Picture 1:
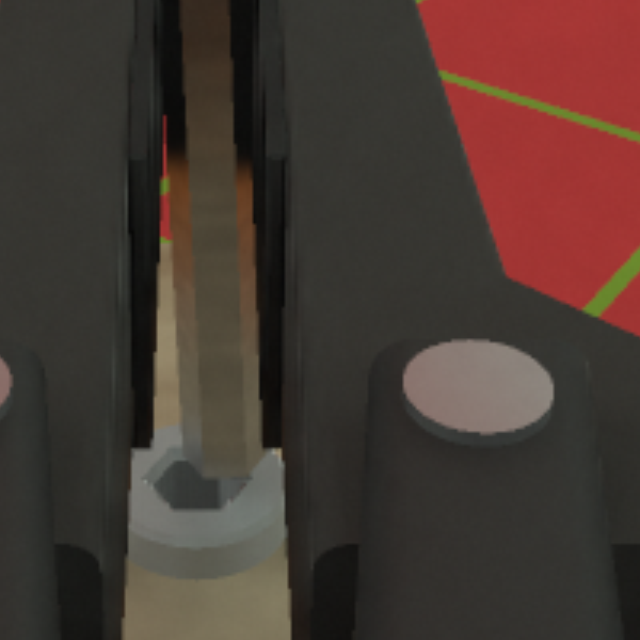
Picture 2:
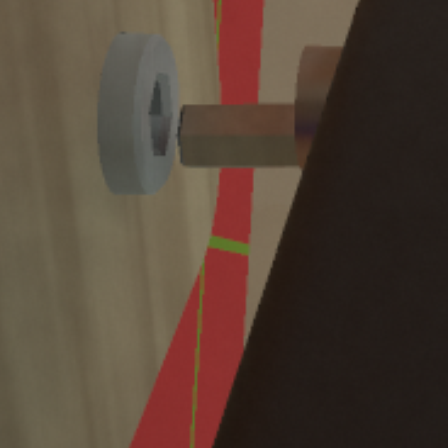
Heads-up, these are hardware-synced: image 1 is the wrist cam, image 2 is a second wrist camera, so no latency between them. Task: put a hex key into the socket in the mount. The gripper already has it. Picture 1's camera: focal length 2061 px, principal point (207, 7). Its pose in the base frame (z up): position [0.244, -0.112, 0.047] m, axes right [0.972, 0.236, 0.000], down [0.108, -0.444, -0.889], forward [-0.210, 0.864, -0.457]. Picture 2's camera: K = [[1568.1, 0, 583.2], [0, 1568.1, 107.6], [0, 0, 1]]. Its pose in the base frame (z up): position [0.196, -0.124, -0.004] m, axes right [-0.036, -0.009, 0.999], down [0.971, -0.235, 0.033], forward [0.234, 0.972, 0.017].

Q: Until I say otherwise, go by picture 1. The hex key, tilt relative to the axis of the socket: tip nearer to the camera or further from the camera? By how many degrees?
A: 0 deg
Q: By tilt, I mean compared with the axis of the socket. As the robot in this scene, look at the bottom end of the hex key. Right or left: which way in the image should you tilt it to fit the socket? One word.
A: left
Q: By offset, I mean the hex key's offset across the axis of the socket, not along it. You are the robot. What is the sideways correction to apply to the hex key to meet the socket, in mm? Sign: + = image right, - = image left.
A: -1.6 mm
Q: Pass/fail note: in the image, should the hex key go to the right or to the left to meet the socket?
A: To the left
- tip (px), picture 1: (225, 457)
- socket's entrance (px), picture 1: (197, 477)
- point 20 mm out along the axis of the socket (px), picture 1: (196, 176)
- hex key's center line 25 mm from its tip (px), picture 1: (208, 67)
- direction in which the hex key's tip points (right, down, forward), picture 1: [0.04, 0.89, 0.45]
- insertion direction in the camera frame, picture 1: [0.00, 0.89, 0.46]
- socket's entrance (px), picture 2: (161, 114)
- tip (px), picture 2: (184, 136)
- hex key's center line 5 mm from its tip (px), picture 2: (260, 136)
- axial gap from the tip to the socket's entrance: 1.4 mm
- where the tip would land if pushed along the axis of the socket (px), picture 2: (163, 135)
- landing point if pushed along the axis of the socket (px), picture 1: (225, 477)
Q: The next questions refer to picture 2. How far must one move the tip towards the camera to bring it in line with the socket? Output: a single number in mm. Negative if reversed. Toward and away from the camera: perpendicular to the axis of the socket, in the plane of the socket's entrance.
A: 0.8
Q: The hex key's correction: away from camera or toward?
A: Toward the camera.
